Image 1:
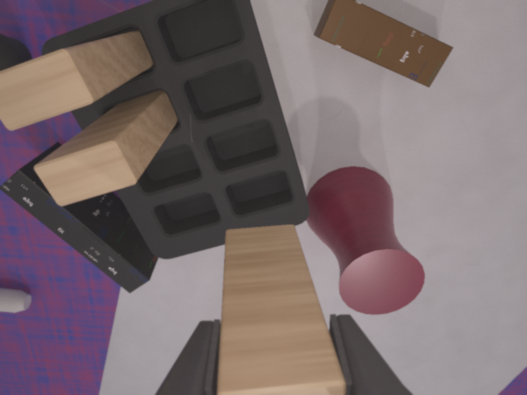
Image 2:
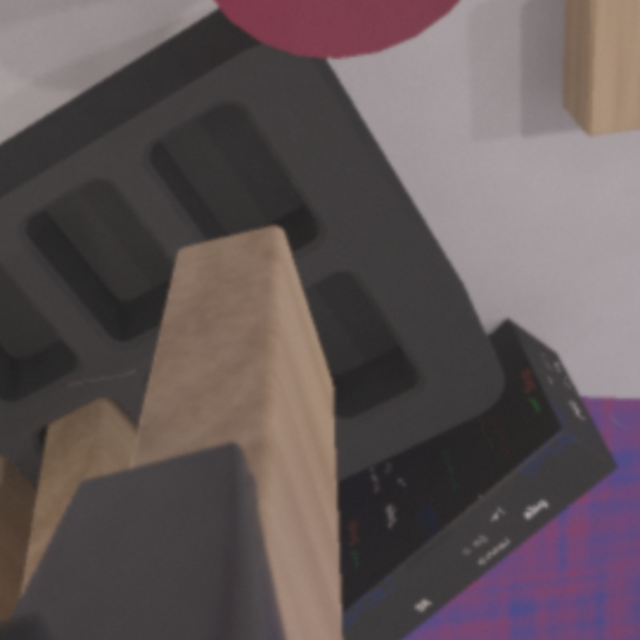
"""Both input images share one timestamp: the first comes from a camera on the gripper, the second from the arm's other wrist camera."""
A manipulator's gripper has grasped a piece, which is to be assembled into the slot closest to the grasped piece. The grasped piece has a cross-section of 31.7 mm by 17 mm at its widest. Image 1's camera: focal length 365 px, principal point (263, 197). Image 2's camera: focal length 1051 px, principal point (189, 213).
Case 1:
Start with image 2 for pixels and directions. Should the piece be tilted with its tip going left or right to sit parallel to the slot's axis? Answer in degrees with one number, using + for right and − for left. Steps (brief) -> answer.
Tip at (257, 319)
30 mm back along its center line: (247, 439)
If it were straight, that would be at (272, 446)
The difference has a component of 23.4 px left
At about 7.48 px/mm, that's 23.4 / 7.48 = 3.1 mm
Its tail end leans asin(3.1 / 30) = 6° that way, so its tip points right
=> -6

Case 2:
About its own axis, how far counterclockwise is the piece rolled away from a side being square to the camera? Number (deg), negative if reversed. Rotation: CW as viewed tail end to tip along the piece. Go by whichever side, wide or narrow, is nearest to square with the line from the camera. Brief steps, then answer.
Across its tip, its midline runs from (211, 329) to (303, 309)
Square to the camera, that would run from (209, 315) to (305, 323)
So it's rolled about 20° counterclockwise
=> +20

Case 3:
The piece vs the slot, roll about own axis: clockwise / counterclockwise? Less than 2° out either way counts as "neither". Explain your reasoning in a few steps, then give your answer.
Across its tip, its midline runs from (211, 329) to (303, 309)
Matched to the slot, that would run from (216, 339) to (299, 299)
So it's rolled about 14° clockwise
=> Clockwise
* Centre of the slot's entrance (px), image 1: (259, 194)
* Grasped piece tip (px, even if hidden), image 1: (261, 242)
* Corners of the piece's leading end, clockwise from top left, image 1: (227, 230), (293, 225), (293, 253), (230, 259)
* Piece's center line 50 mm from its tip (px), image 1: (270, 316)
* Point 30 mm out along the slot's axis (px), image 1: (259, 223)
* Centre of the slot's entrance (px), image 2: (236, 197)
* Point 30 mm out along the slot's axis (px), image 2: (244, 277)
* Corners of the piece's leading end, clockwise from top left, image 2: (182, 250), (277, 227), (328, 385), (238, 403)
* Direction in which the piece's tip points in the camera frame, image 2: [0.10, -0.45, 0.89]
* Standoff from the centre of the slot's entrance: 44.4 mm
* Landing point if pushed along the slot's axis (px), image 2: (241, 191)
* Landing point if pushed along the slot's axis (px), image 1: (260, 196)
